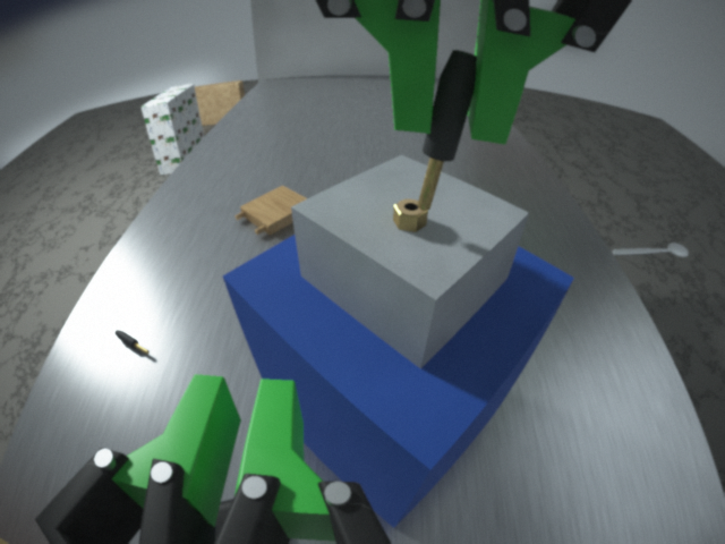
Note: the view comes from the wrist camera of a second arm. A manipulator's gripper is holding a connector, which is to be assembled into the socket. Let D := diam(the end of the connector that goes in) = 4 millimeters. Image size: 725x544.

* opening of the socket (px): (411, 206)
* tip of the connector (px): (423, 207)
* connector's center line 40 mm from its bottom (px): (459, 76)
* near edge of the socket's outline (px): (410, 210)
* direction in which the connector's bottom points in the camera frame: [-0.13, 0.71, 0.69]
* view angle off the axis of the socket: 57 degrees
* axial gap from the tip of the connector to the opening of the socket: 1.4 mm
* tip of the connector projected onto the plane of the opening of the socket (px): (423, 211)
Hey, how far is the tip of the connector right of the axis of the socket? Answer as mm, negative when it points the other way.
+3.7
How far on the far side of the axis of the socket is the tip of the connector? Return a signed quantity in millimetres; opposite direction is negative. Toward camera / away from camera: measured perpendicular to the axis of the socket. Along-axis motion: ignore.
-2.0
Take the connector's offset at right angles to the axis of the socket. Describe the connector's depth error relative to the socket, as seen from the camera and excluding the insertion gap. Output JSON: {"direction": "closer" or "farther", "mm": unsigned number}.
{"direction": "closer", "mm": 2.0}
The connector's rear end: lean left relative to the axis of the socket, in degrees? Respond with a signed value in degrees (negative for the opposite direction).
-8
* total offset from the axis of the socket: 4.2 mm
